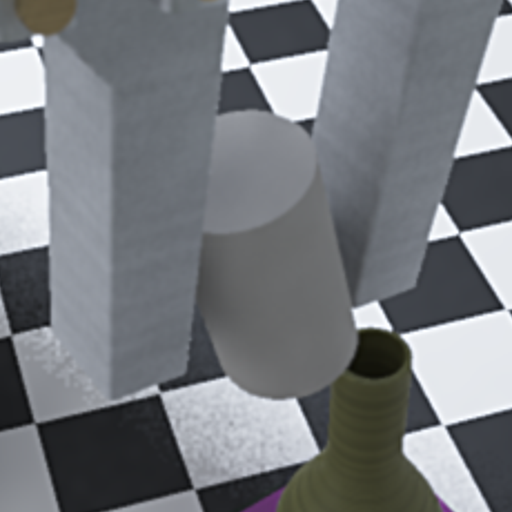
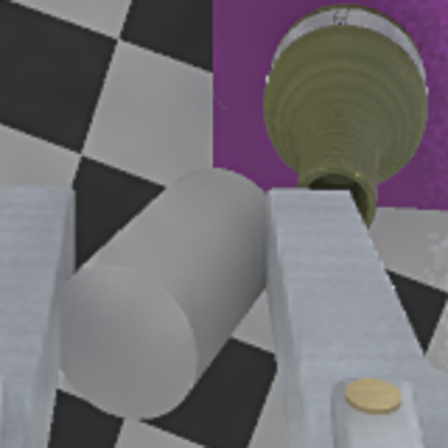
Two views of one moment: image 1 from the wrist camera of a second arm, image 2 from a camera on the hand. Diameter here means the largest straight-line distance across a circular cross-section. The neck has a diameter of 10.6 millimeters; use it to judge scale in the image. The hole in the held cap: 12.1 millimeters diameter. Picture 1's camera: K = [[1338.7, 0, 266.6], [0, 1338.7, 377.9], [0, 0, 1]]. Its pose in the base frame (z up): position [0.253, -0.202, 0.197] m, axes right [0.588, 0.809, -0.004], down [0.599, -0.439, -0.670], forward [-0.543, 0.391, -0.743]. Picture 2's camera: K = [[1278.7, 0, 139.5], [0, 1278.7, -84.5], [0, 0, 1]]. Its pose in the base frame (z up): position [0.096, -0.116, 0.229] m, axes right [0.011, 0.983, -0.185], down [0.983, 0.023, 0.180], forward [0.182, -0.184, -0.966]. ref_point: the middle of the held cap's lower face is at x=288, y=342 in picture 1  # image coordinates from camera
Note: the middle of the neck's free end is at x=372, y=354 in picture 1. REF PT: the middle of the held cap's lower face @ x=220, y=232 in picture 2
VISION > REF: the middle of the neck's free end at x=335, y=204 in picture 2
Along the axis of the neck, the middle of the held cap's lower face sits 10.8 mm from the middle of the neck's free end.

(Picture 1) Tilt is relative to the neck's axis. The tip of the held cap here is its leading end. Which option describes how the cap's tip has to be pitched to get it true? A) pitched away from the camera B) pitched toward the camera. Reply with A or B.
B

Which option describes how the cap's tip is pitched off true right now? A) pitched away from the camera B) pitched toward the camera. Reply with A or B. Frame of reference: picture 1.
A

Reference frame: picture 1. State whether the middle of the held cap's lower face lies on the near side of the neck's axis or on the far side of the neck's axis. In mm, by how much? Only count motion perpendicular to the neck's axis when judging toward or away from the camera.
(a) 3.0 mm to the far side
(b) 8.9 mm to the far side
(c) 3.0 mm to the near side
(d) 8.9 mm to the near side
d

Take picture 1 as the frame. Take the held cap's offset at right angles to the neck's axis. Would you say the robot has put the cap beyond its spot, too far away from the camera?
No

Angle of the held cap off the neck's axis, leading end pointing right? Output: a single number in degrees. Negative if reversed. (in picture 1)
10

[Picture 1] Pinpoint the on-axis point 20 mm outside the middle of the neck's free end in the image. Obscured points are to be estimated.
x=381, y=240

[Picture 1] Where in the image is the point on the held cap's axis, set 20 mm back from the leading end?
x=255, y=235

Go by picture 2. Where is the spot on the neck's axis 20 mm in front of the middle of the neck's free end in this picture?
x=329, y=273

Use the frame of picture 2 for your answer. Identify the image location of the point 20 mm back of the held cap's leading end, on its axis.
x=159, y=300

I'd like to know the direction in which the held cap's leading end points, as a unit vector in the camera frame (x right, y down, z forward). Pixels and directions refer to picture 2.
[0.40, -0.16, 0.90]

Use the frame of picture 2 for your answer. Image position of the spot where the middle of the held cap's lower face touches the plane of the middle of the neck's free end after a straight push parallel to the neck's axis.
x=230, y=198

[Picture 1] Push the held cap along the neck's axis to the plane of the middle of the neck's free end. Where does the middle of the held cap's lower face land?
x=287, y=401
